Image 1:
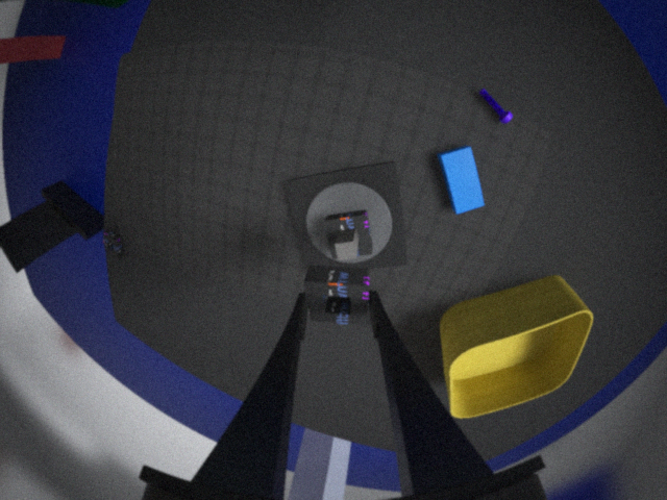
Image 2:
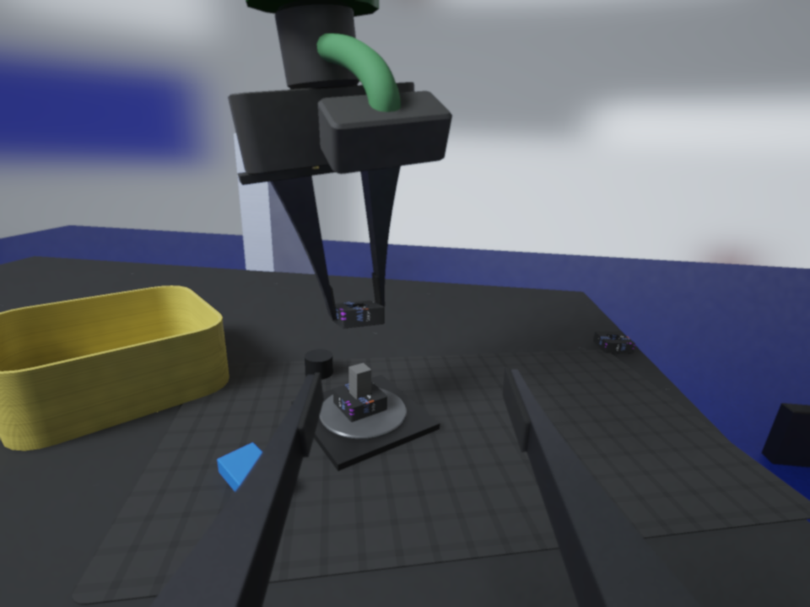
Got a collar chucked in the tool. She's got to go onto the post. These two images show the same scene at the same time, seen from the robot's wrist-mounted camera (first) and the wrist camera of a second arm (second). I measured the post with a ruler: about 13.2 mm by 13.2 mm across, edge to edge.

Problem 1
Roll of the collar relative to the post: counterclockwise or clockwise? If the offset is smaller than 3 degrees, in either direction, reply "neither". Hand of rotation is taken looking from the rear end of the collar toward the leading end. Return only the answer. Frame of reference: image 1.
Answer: clockwise
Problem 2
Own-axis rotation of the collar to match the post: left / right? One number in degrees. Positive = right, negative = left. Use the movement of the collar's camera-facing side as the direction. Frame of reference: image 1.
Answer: -10
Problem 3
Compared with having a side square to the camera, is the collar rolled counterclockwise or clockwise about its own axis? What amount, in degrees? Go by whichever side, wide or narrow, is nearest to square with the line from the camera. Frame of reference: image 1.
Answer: 10 degrees counterclockwise
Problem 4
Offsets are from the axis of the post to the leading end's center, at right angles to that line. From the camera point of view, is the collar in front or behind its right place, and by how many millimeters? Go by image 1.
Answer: Behind, 4 mm
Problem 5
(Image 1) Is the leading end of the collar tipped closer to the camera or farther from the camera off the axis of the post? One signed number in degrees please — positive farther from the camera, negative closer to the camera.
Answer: -10
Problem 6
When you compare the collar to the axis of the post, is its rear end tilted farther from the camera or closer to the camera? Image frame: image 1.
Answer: farther
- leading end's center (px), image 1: (340, 288)
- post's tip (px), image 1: (345, 251)
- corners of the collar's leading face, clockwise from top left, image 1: (308, 264), (370, 268), (368, 308), (315, 304)
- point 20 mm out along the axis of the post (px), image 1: (342, 265)
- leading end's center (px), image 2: (357, 322)
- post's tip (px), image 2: (360, 368)
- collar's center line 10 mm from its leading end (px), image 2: (357, 309)
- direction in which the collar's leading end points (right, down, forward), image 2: [0.01, 0.98, 0.18]
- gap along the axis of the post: 39 mm
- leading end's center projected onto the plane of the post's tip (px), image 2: (357, 366)
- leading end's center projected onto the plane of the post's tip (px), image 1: (346, 256)
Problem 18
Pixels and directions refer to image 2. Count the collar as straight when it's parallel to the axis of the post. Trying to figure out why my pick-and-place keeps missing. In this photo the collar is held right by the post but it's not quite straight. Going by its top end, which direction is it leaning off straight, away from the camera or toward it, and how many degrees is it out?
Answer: Away from the camera, 10°
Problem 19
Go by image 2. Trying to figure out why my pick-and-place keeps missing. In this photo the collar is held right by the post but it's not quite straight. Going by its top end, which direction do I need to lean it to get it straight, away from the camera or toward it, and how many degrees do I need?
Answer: Toward the camera, 10°
